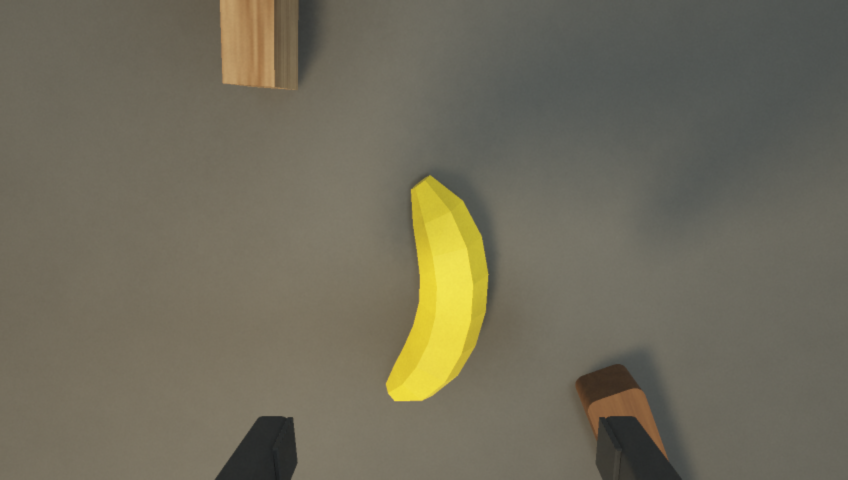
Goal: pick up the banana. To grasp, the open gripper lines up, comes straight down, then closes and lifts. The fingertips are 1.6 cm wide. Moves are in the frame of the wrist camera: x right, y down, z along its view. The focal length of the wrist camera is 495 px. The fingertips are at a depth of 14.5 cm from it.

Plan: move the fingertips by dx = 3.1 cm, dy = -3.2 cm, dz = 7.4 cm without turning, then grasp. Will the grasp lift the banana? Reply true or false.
true

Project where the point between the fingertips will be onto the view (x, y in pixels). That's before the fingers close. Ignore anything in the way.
[507, 299]
